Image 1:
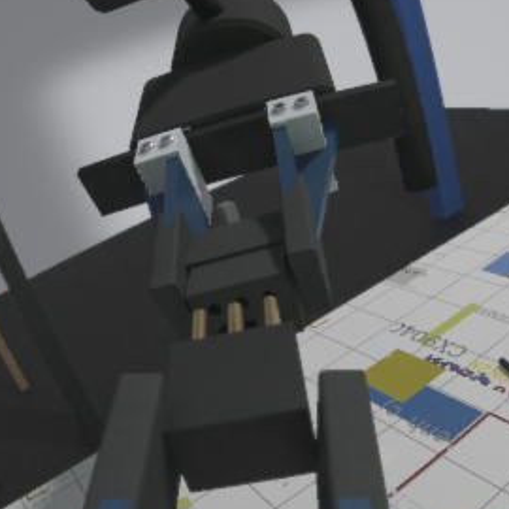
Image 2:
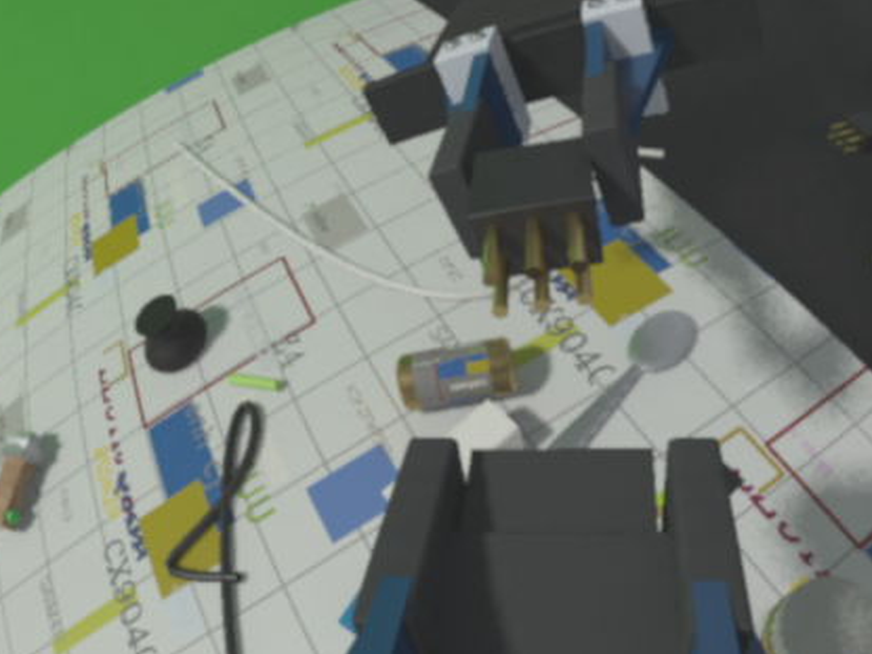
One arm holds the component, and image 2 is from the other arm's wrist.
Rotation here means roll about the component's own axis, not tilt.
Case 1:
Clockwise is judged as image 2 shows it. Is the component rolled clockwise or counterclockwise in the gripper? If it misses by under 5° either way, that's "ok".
clockwise
